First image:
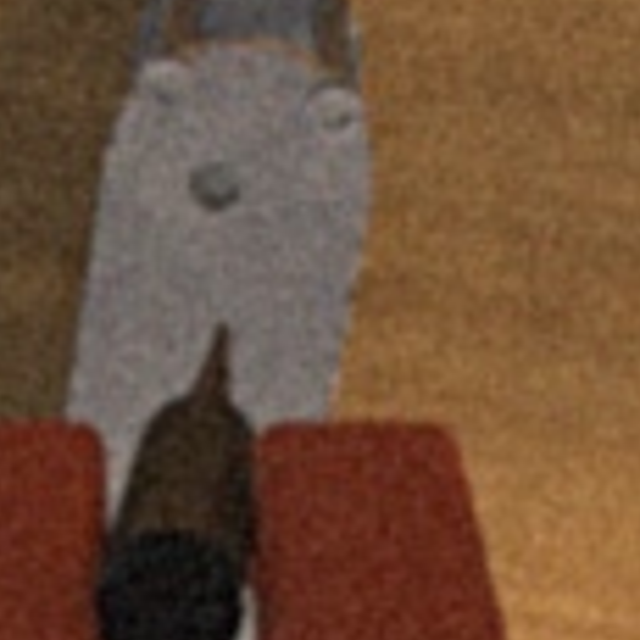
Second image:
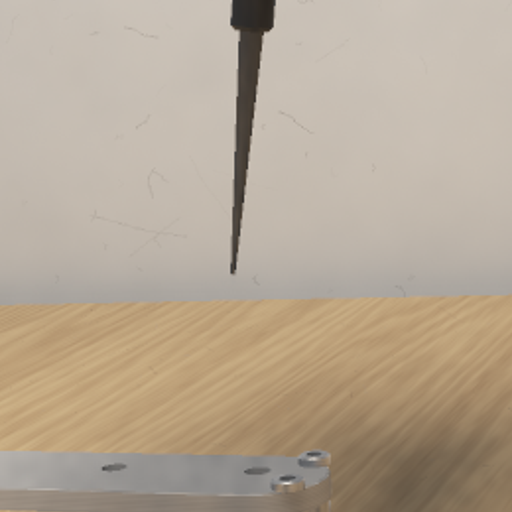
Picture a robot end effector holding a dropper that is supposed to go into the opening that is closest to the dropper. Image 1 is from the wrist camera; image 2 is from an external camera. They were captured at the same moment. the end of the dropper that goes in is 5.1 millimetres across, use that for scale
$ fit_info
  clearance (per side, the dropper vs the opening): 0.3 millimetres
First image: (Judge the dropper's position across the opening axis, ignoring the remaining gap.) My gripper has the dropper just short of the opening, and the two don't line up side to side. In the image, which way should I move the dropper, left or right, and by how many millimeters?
Left, 2.5 mm
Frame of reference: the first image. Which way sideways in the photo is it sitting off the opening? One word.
right
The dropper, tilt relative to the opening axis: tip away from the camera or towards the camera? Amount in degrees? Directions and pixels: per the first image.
10 deg away
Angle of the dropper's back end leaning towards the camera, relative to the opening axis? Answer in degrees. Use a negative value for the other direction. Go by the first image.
10
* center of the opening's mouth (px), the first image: (214, 185)
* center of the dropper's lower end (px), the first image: (223, 327)
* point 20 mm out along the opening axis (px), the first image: (207, 242)
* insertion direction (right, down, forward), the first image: [0.05, -0.24, 0.97]
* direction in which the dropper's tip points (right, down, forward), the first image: [0.05, -0.06, 1.00]
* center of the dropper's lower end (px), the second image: (232, 273)
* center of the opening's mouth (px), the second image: (257, 471)
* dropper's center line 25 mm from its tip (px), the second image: (241, 157)
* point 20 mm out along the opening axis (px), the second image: (248, 380)
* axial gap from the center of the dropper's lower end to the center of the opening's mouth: 43.6 mm
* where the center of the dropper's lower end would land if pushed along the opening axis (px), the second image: (253, 474)
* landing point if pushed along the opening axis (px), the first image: (236, 190)
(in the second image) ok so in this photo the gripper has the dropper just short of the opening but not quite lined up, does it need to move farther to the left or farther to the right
farther to the right
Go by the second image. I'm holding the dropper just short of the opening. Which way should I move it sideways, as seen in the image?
Right.
